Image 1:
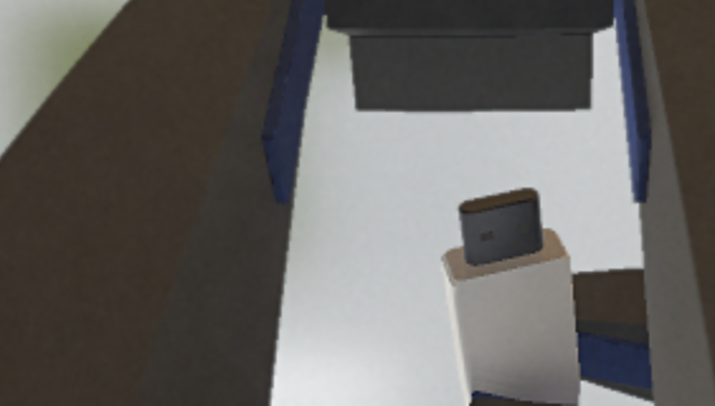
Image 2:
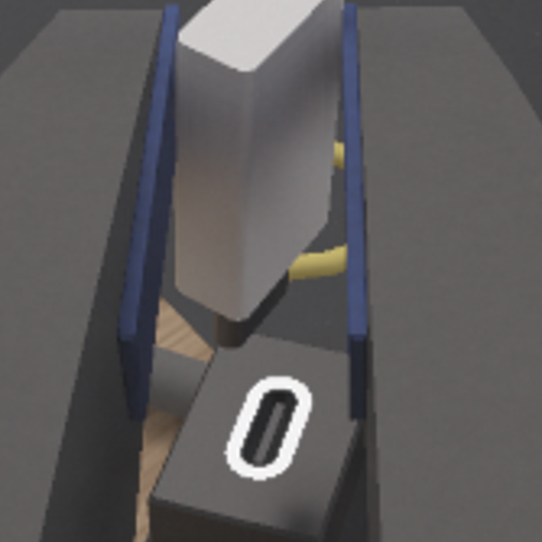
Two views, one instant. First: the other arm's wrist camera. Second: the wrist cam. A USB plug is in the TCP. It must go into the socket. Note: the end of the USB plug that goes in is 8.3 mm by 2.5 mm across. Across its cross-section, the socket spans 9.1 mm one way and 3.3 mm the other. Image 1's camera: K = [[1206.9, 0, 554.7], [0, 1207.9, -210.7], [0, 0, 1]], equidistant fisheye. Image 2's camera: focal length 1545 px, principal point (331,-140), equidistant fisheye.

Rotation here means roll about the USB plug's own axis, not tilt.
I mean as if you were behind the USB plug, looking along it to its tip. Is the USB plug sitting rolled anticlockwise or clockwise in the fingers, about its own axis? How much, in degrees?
clockwise, 31 deg
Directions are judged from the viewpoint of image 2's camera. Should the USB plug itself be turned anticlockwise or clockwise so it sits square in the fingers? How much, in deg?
anticlockwise, 31 deg
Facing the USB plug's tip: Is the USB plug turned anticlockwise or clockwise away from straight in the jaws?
anticlockwise
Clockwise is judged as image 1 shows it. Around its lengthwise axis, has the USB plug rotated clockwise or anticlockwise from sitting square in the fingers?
anticlockwise
